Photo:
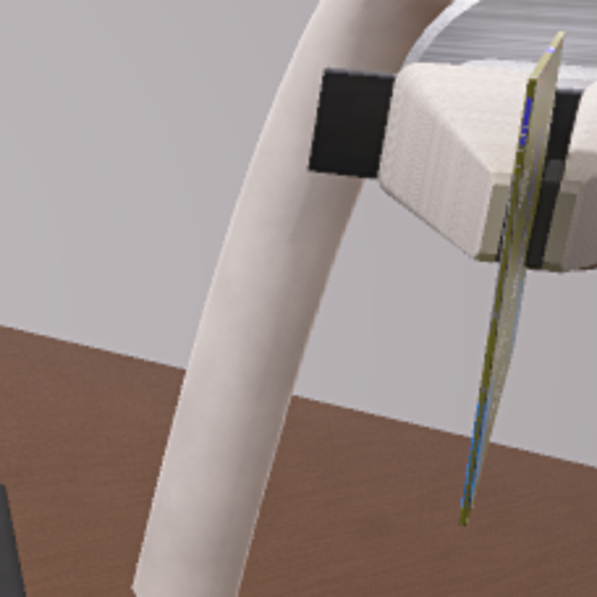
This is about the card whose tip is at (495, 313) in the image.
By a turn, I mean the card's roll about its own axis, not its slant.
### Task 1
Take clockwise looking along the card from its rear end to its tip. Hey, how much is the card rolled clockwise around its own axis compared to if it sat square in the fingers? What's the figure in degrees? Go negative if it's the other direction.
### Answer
3
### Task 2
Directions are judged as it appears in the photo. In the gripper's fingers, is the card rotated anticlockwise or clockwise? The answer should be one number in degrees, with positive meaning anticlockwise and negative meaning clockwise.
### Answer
3
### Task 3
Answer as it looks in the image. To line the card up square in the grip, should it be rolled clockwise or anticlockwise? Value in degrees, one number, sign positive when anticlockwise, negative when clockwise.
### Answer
-3
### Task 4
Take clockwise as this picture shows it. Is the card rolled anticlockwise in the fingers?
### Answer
Yes
